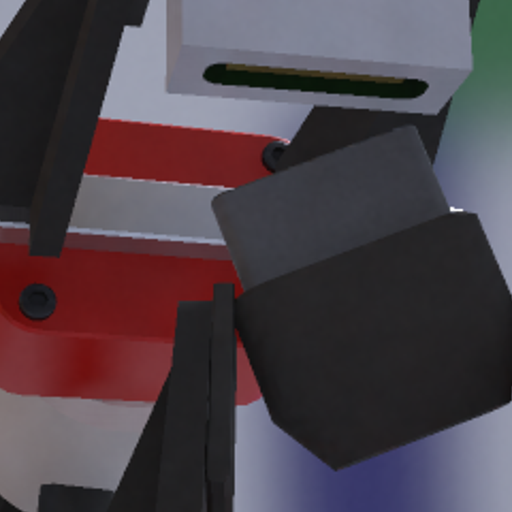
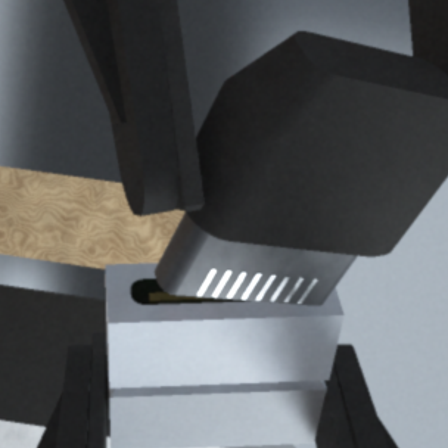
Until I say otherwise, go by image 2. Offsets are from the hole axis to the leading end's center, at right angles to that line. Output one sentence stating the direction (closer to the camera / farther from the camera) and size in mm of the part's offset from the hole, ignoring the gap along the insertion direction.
The part is 5.5 mm closer to the camera.
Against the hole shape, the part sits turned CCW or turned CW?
CCW
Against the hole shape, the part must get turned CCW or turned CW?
CW
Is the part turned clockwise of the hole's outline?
No.
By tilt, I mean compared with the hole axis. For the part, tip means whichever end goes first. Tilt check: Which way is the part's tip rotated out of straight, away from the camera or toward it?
The tip is rotated 4° toward the camera.
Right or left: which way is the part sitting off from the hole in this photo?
right
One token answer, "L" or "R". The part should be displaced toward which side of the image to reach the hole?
L
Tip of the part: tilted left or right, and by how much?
Left by 21°
